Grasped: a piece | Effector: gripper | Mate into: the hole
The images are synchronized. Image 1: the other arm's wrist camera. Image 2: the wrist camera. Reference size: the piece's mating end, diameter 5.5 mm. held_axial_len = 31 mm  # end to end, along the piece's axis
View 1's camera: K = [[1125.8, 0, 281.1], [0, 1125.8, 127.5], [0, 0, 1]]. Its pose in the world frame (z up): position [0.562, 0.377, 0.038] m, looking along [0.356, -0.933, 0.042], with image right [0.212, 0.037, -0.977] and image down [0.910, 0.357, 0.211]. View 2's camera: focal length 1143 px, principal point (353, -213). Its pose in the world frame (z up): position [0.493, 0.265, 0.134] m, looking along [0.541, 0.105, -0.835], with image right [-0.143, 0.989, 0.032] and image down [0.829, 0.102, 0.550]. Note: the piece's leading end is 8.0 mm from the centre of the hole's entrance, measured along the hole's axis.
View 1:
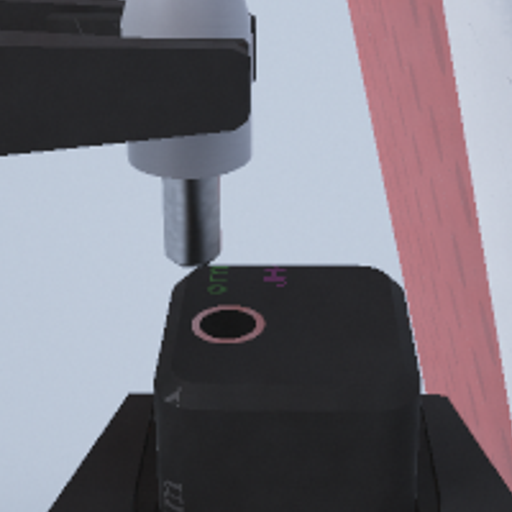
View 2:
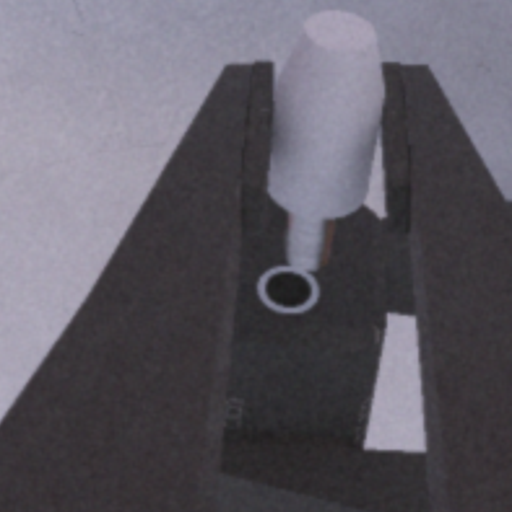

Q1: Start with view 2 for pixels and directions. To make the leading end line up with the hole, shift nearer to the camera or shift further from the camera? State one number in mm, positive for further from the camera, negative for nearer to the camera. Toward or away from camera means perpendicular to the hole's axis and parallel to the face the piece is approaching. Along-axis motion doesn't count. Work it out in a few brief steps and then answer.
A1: View 2: leading end at (305, 258), hole at (288, 289)
View 1: leading end at (193, 258), hole at (228, 324)
Let g be the gap along the axis, d the offset away from view 2's camera, and s the offset to the right in view 2
s ≈ 1.4 mm
In view 2 it looks 3.5 mm out along the axis: 0.71 g + 0.7 d = 3.5
In view 1 it looks -3.3 mm across the axis (right is positive): 0.99 d - 0.14 s = -3.3
Solving: g = 8.0 mm, d = -3.1 mm
Answer: +3.1
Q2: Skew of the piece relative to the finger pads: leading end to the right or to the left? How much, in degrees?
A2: left, 7 degrees
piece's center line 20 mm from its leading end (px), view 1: (187, 63)
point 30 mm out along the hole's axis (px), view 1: (223, 38)
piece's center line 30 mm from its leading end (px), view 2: (338, 38)
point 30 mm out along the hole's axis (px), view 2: (318, 82)
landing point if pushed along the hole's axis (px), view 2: (297, 311)
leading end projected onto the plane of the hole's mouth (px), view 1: (195, 330)
